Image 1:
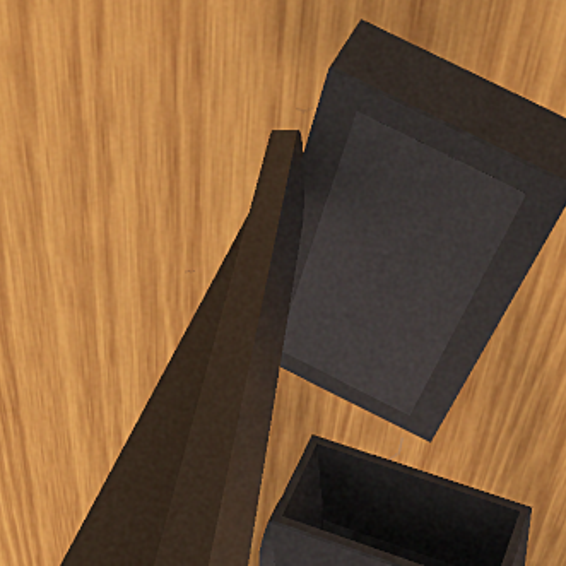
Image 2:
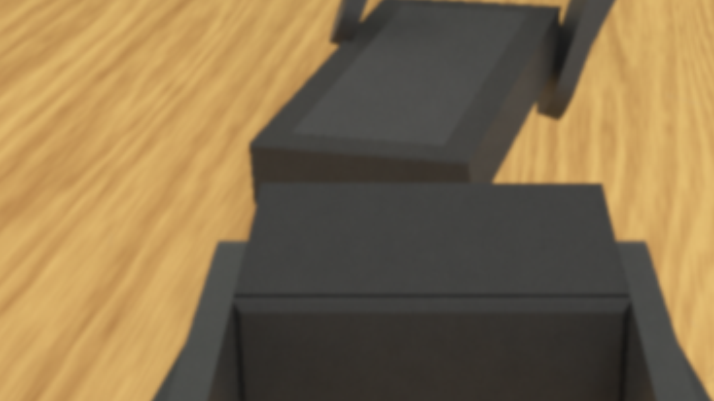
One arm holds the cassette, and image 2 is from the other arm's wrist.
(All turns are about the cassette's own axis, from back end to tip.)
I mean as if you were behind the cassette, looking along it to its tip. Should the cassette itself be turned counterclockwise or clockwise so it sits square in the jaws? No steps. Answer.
Counterclockwise

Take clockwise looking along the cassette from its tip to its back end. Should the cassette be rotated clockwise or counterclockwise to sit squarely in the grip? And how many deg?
23° clockwise

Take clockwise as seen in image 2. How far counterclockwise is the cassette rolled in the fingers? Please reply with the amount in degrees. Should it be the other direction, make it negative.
23
